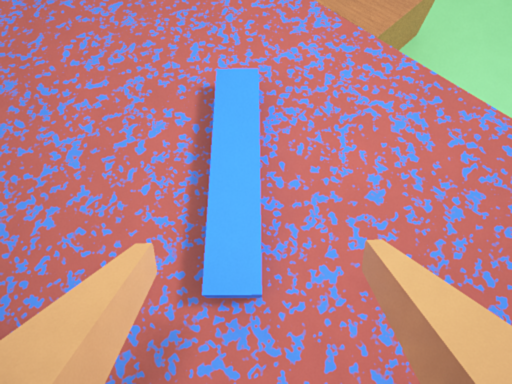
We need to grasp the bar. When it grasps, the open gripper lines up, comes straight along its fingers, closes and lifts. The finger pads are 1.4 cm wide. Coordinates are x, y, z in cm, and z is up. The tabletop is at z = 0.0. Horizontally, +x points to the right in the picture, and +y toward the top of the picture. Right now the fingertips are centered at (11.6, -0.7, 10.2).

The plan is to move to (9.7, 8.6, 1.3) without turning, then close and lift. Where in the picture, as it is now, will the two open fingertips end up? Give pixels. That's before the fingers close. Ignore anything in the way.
(183, 166) and (287, 164)

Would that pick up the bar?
Yes.

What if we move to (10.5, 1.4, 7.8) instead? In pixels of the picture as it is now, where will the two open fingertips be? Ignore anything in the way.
(153, 227) and (319, 224)

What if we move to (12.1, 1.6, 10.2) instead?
(173, 204) and (366, 200)

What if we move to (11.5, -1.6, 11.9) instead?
(134, 272) and (381, 269)

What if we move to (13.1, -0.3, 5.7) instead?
(209, 268) and (364, 266)
